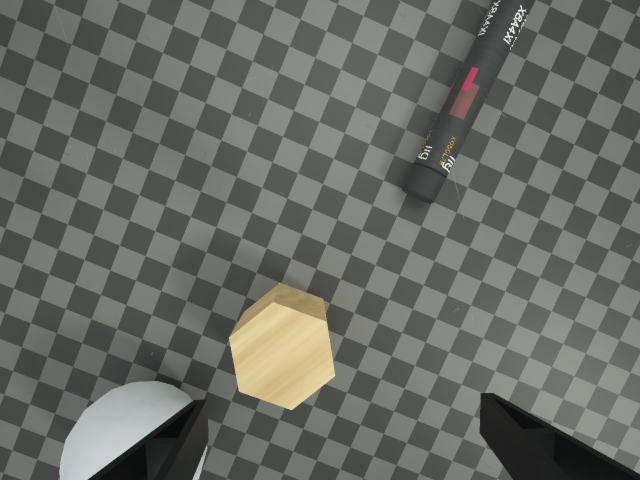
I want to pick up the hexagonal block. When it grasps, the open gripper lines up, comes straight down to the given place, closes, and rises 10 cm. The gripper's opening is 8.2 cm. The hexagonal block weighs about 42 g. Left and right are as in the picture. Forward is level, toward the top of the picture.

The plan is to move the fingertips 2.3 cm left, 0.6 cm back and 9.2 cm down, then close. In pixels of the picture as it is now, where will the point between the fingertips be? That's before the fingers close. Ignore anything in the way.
(286, 335)

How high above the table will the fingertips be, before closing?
0.9 cm

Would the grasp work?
Yes
